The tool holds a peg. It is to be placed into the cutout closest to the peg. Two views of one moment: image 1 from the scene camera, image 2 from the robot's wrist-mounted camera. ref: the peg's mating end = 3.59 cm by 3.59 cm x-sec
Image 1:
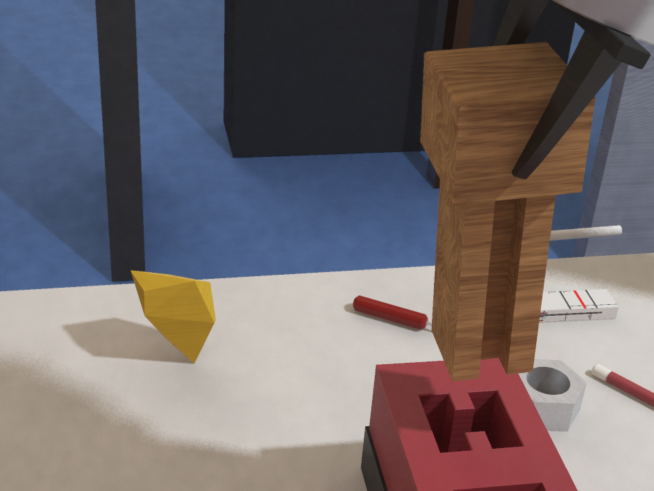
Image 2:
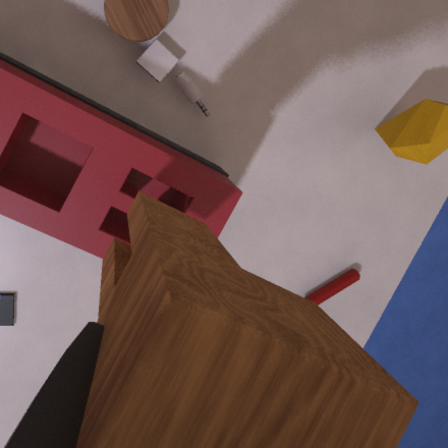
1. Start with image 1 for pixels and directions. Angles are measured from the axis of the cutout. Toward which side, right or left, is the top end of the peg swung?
left
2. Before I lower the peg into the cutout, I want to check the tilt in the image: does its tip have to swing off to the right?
No
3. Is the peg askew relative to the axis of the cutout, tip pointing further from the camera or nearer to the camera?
Further
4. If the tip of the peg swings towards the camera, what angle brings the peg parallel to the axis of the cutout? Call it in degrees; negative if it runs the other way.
+3
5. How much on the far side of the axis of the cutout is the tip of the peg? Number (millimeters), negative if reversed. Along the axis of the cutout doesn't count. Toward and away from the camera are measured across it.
+2.0
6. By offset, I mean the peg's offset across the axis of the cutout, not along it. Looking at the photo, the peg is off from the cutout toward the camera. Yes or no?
No
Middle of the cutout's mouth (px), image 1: x=469, y=419
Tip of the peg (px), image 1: x=480, y=350
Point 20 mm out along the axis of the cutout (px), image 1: x=475, y=386
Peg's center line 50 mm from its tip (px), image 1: x=489, y=257
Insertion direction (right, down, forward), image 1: [-0.06, 0.85, 0.53]
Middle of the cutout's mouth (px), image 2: x=146, y=213
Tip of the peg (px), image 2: x=155, y=241
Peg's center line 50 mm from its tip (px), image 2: x=168, y=284
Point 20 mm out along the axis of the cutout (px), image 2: x=149, y=225
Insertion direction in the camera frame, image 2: [-0.16, -0.15, 0.98]
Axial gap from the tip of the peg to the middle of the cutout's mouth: 38.9 mm
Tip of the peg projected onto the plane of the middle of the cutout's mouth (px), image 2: x=149, y=215
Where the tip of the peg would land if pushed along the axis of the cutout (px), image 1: x=469, y=416
